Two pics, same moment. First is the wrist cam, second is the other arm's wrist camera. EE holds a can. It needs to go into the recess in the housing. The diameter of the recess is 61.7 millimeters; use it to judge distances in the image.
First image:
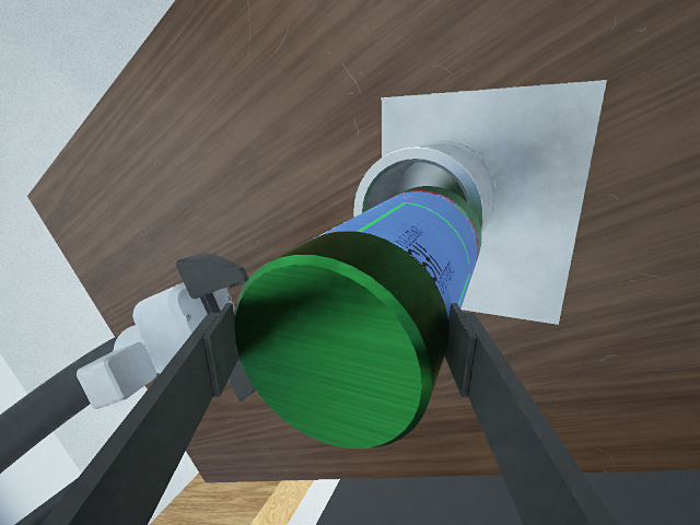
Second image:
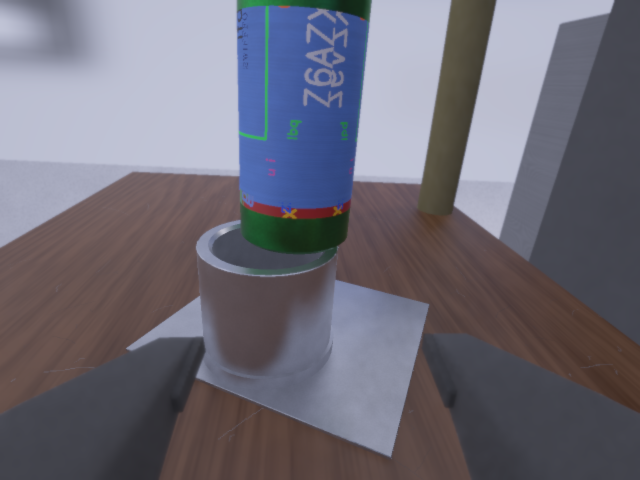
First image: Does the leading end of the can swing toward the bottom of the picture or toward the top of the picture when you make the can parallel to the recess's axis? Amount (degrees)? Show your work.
Leading end at (427, 238)
50 mm back along its center line: (402, 266)
If it were straight, that would be at (401, 265)
The difference has a component of 0.0 px toward the top of the picture
At about 2.04 px/mm, that's 0.0 / 2.04 = 0.0 mm
Its rear end leans asin(0.0 / 50) = 0° that way
=> 0°
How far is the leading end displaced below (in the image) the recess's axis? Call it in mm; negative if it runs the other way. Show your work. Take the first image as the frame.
Leading end at (427, 238), recess at (413, 217)
Gap along the axis ≈ 4.0 mm
Pushed straight in, it lands at (428, 236)
Its miss has a component of 17.6 px toward the bottom of the picture
Scale that way ≈ 1.67 px/mm
Offset = 17.6 / 1.67 = 10.5 mm
=> +10.5
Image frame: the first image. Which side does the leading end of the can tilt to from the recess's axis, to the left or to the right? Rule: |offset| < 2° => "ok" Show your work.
Leading end at (427, 238)
50 mm back along its center line: (402, 266)
If it were straight, that would be at (401, 265)
The difference has a component of 1.3 px to the right
At about 2.12 px/mm, that's 1.3 / 2.12 = 0.6 mm
Its rear end leans asin(0.6 / 50) = 1° that way, so its leading end points to the left
=> ok
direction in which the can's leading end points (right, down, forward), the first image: [0.40, -0.34, 0.85]
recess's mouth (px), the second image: (269, 241)
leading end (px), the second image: (294, 233)
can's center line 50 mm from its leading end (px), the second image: (298, 143)
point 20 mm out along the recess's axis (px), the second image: (269, 207)
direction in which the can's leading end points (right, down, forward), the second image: [-0.07, 0.92, 0.39]
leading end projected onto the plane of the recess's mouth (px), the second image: (294, 239)
